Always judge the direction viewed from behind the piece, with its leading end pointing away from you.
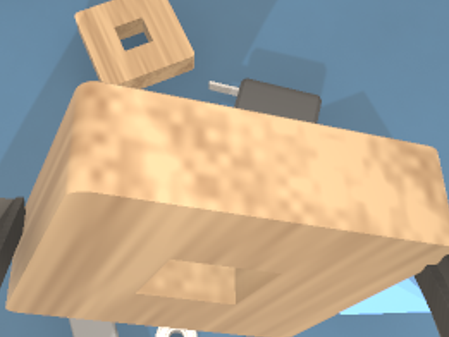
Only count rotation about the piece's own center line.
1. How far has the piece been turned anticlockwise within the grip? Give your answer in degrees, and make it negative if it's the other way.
-20
